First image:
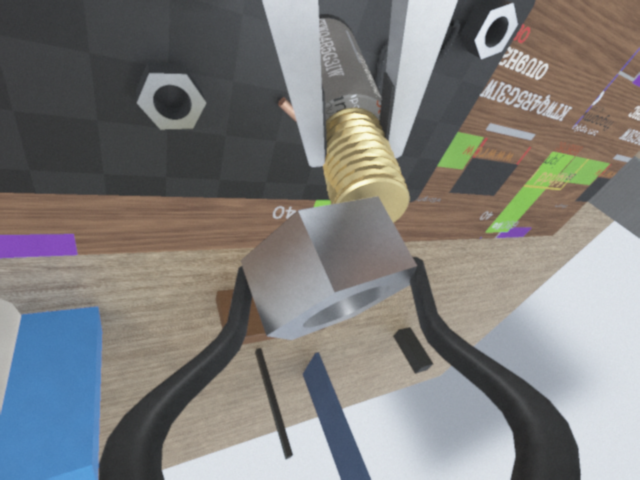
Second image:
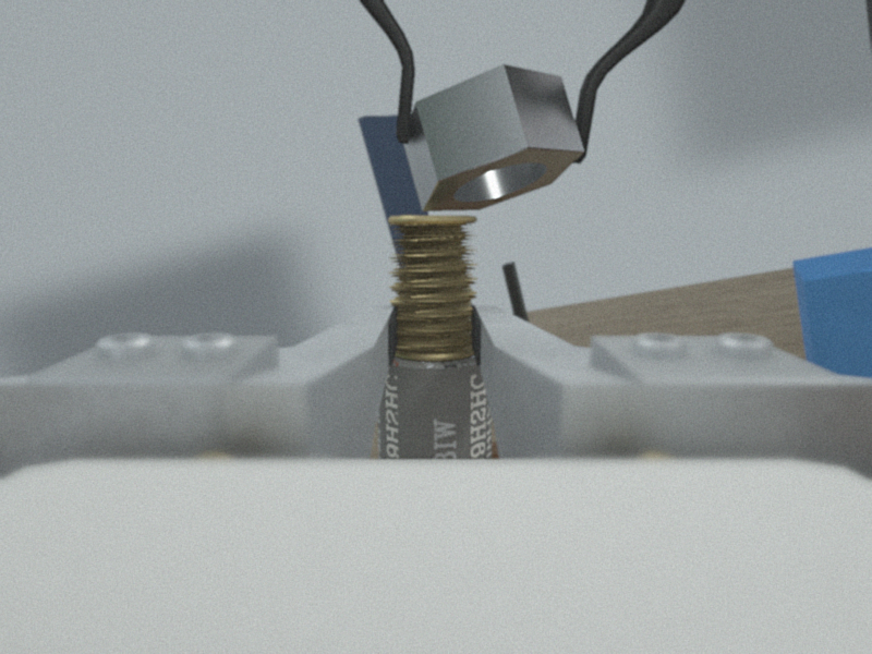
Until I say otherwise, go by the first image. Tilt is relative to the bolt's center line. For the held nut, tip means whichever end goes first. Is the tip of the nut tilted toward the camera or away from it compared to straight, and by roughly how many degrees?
Toward the camera, 16°
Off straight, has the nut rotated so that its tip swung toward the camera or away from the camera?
Toward the camera
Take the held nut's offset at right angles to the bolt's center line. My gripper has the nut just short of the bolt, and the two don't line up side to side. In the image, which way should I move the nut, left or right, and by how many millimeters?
Right, 17.6 mm
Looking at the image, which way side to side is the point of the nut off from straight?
Left
